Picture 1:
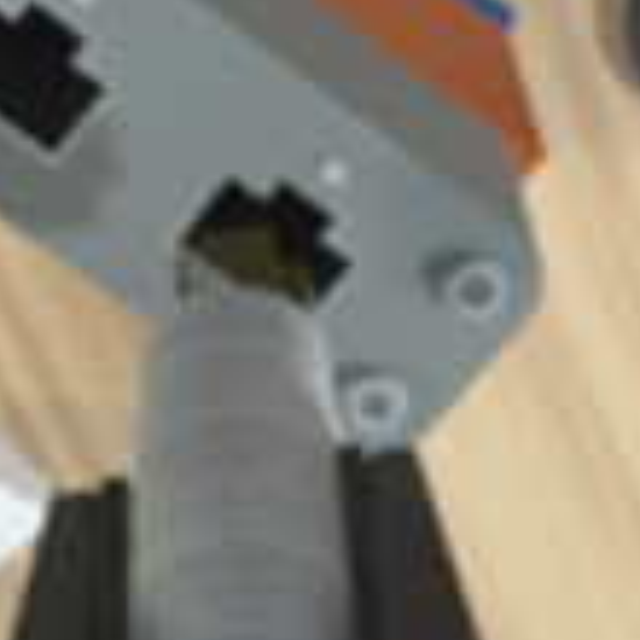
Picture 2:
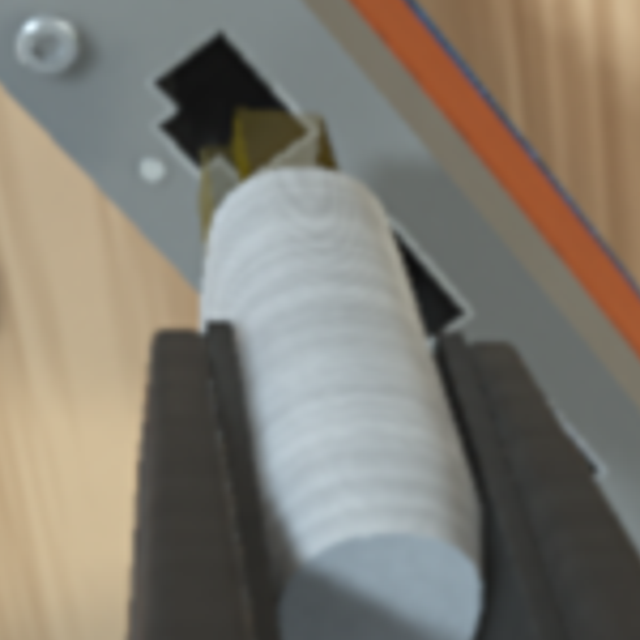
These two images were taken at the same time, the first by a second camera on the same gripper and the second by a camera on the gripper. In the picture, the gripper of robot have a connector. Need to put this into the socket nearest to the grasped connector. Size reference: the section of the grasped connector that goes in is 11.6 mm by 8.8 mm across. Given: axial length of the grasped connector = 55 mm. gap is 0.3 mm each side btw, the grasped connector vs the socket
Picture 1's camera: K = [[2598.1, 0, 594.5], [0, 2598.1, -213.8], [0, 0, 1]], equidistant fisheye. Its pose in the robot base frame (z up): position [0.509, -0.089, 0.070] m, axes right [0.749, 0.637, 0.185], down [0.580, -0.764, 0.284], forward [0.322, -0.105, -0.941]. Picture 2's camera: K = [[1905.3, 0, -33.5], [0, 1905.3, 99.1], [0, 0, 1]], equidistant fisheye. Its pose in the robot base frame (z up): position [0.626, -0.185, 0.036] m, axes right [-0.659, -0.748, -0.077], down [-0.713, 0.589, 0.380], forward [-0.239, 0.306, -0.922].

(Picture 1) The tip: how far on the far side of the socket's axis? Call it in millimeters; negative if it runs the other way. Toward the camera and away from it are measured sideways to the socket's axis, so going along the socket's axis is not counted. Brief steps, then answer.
Picture 1: tip at (235, 301), socket at (264, 252)
Picture 2: tip at (270, 178), socket at (232, 107)
Let g be the gap along the axis, d the offset away from picture 1's camera, and s the offset to the right in picture 1
s ≈ -2.3 mm
In picture 1 it looks 3.5 mm out along the axis: 0.41 g + 0.91 d + 0.01 s = 3.5
In picture 2 it looks 6.0 mm out along the axis: 0.44 g - 0.82 d - 0.37 s = 6.0
Solving: g = 10.3 mm, d = -0.8 mm
So: -0.8

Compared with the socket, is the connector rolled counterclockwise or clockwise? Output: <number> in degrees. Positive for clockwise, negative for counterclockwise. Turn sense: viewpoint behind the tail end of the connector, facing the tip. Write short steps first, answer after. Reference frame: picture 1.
Across its tip, its midline runs from (176, 309) to (295, 293)
Matched to the socket, that would run from (199, 344) to (272, 258)
So it's rolled about 44° clockwise
So: 44
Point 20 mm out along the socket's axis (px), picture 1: (269, 370)
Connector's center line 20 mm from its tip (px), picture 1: (240, 434)
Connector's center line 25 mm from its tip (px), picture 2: (309, 348)
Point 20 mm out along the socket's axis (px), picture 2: (258, 226)
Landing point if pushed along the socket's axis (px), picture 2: (256, 120)
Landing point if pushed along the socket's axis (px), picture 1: (235, 244)

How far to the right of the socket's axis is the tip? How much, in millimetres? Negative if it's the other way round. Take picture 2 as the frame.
1.7

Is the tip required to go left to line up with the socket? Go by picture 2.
Yes
